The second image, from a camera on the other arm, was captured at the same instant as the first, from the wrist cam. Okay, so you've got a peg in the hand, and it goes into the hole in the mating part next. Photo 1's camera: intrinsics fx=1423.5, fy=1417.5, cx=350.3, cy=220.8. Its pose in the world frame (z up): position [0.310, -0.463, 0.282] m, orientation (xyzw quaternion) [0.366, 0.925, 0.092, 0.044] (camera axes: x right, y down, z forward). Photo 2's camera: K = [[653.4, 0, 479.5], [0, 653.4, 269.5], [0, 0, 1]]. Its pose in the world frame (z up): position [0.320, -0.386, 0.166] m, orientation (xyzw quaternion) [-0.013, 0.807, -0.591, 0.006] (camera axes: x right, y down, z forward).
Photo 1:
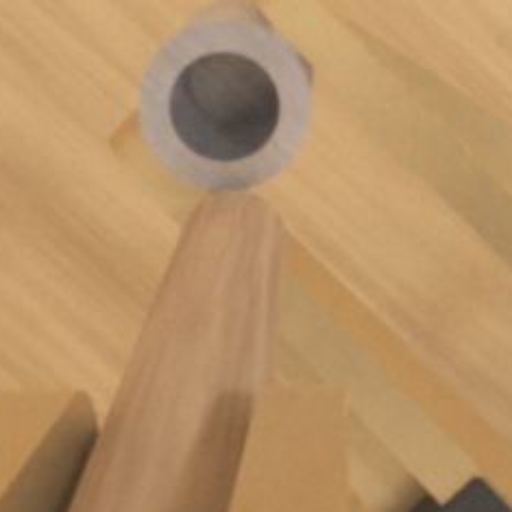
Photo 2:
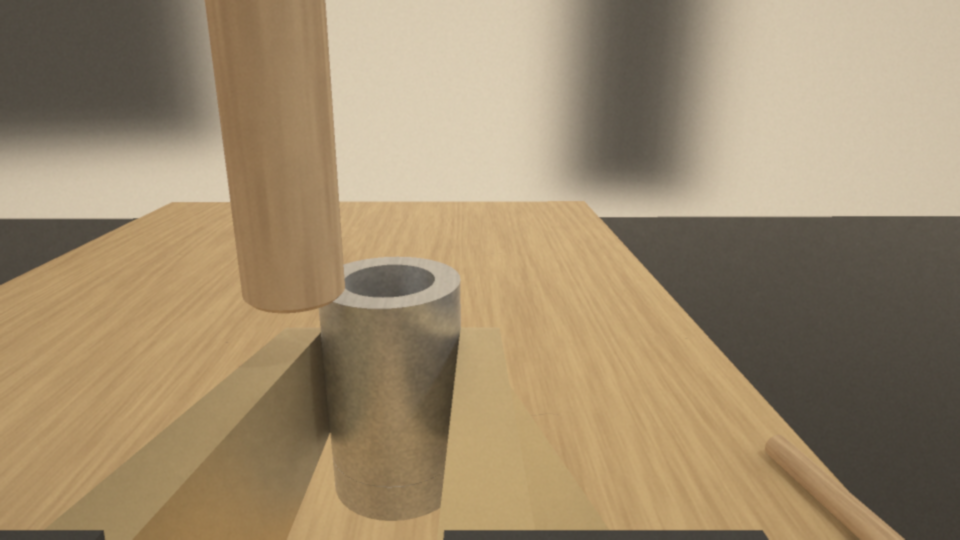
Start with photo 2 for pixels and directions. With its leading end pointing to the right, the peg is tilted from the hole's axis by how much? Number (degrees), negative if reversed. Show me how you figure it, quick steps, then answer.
Leading end at (295, 295)
20 mm back along its center line: (276, 101)
If it were straight, that would be at (274, 101)
The difference has a component of 1.8 px to the right
At about 10.91 px/mm, that's 1.8 / 10.91 = 0.2 mm
Its rear end leans asin(0.2 / 20) = 1° that way, so its leading end points to the left
Answer: -1
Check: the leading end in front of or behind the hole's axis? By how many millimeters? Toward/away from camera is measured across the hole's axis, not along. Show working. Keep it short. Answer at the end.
Leading end at (295, 295), hole at (389, 280)
Gap along the axis ≈ 2.1 mm
Pushed straight in, it lands at (297, 313)
Its miss has a component of 25.9 px toward the viewer
Scale that way ≈ 3.29 px/mm
Offset = 25.9 / 3.29 = 7.9 mm
Answer: 7.9 mm in front
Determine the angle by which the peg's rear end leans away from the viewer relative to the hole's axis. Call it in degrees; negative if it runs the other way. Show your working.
If it were straight, the peg would be seen about 68° from end-on
It's seen about 68° from end-on
Its rear end leans 68 - 68 = 0°
Answer: 0
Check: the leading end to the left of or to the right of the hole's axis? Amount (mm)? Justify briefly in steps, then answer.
Leading end at (295, 295), hole at (389, 280)
Gap along the axis ≈ 2.1 mm
Pushed straight in, it lands at (297, 313)
Its miss has a component of 94.2 px to the left
Scale that way ≈ 8.95 px/mm
Offset = 94.2 / 8.95 = 10.5 mm
Answer: 10.5 mm left
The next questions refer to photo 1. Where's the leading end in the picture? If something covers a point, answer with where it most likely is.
(235, 239)
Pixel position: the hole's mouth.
(224, 107)
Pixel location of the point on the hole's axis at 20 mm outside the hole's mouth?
(208, 144)
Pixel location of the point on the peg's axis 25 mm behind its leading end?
(217, 311)
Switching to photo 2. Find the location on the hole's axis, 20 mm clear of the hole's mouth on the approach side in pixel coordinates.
(380, 111)
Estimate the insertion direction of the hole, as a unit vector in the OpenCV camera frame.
[0.00, 0.94, 0.35]
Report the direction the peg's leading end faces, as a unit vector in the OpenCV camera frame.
[-0.01, 0.94, 0.34]
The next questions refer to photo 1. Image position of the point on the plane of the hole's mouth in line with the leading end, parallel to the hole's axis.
(236, 234)
